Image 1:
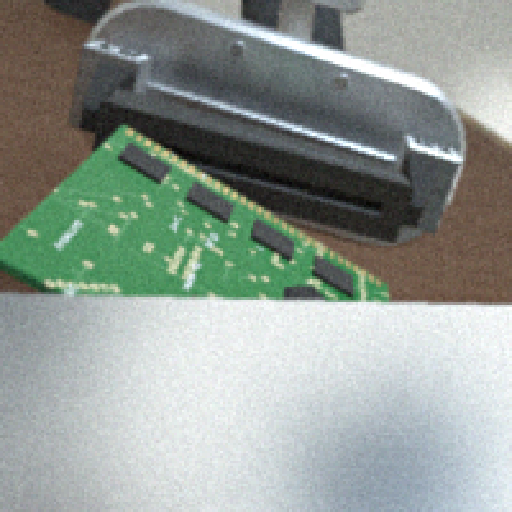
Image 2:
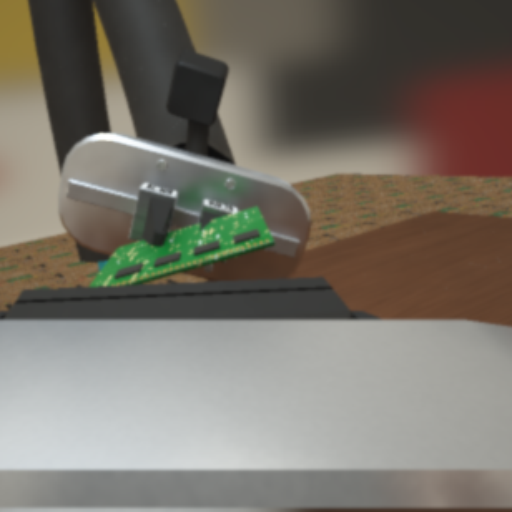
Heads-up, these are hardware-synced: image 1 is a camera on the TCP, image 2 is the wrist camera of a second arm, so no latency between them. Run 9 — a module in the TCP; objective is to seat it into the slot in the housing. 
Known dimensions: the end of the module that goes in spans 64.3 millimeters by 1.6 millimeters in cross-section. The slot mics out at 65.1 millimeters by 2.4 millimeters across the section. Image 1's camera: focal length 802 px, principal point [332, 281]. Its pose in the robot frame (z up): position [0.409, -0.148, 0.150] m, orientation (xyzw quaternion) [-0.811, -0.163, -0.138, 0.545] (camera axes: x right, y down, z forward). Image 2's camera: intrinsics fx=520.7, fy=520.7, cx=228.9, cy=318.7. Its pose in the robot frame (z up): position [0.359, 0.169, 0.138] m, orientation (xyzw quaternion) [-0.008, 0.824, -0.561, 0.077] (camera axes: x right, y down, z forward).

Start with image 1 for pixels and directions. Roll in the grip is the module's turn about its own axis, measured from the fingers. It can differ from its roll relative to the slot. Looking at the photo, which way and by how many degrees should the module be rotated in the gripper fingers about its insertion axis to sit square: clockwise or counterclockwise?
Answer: counterclockwise, 31°
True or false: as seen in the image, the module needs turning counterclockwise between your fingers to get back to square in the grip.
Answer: True
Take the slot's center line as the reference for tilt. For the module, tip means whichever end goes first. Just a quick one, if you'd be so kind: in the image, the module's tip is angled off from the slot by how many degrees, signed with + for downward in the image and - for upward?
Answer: -2°
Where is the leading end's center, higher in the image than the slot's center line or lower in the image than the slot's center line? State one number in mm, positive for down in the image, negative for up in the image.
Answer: 0
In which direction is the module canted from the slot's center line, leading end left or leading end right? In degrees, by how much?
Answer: right, 6 degrees
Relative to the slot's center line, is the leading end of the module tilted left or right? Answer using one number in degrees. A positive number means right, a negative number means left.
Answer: 6
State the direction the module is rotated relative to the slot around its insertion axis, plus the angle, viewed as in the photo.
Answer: clockwise, 16°
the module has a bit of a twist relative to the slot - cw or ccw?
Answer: cw
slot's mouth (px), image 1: [256, 175]
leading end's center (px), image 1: [258, 210]
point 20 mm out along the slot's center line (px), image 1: [258, 197]
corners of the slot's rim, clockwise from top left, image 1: [126, 135], [380, 204], [378, 213], [124, 145]
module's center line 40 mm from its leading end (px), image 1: [238, 288]
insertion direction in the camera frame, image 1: [-0.11, -0.36, 0.93]
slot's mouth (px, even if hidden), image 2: [179, 310]
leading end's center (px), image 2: [176, 271]
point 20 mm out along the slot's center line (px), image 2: [177, 283]
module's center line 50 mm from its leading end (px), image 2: [185, 238]
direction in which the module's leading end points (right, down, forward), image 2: [0.03, 0.36, -0.93]
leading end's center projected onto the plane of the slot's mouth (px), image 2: [179, 310]
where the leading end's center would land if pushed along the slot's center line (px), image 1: [256, 175]
